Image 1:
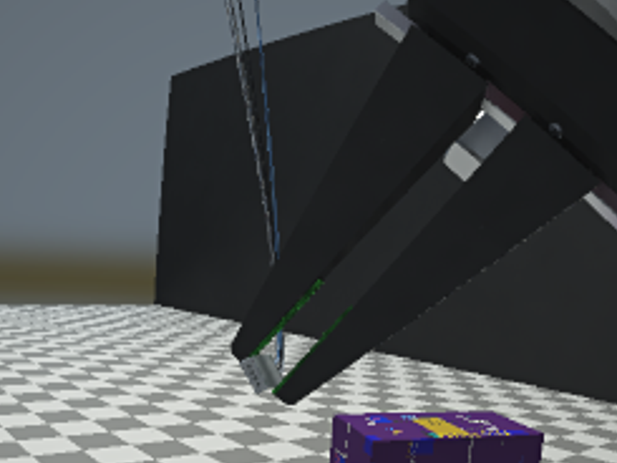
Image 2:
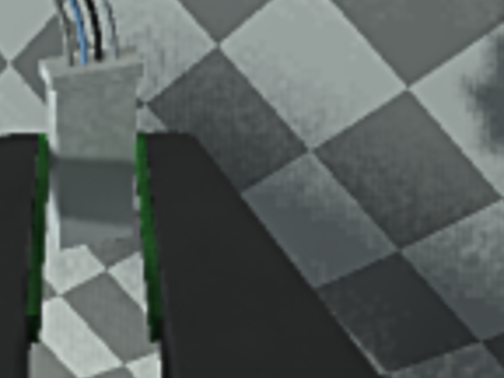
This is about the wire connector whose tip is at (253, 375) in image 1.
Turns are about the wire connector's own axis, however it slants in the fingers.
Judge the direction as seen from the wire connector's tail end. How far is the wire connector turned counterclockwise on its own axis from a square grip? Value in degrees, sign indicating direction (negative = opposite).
18
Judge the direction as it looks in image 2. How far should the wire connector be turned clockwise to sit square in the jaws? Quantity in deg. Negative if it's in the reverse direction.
18
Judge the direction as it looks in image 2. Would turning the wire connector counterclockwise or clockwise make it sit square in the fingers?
Clockwise
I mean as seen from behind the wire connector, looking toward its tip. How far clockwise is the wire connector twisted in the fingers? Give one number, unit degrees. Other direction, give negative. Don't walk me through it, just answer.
-18
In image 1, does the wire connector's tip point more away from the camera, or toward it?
Toward
